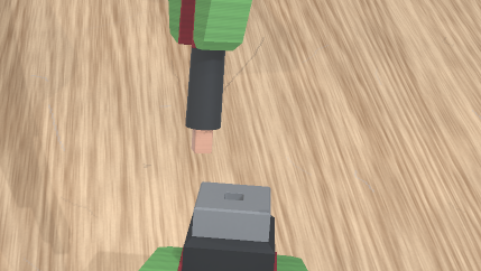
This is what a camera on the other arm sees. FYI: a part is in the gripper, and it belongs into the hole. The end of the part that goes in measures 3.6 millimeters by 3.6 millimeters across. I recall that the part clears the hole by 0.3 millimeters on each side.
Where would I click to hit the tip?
[201, 151]
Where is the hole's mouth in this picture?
[234, 196]
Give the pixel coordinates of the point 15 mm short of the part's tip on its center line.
[206, 79]
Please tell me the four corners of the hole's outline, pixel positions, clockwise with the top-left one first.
[225, 192], [244, 193], [243, 200], [224, 199]
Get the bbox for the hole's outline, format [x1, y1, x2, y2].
[224, 192, 244, 200]
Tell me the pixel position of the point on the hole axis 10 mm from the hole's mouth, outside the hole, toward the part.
[237, 151]
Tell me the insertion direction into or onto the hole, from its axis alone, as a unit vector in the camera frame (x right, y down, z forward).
[-0.07, 0.99, 0.14]
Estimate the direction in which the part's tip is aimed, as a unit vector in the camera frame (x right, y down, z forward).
[-0.07, 0.99, 0.10]
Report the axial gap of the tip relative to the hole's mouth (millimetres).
11.6 mm
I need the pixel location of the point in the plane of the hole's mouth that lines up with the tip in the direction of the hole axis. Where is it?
[197, 204]
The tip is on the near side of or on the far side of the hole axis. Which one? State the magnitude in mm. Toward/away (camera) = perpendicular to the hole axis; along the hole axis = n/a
near side, 6.0 mm
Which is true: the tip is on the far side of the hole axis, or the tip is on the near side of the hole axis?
near side
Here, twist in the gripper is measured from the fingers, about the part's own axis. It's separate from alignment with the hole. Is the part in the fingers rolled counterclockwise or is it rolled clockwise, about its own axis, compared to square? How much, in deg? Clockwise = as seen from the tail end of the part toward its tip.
Hard to tell from this view: somewhere between 15.0° clockwise and 15.0° counterclockwise. A closer look or another angle would help.
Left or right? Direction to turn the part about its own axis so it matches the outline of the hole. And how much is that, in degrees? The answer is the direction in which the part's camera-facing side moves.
Can't tell exactly from this view: probably between 25.0° left and 5.0° right. A closer look or another angle would help.
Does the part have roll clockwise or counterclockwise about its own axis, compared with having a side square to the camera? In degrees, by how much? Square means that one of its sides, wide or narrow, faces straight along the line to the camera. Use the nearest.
Can't tell exactly from this view: probably between 6.0° clockwise and 24.0° counterclockwise. A closer look or another angle would help.
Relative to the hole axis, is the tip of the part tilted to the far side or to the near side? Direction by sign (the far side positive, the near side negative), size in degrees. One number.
-2.4
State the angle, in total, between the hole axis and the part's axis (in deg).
2.4°
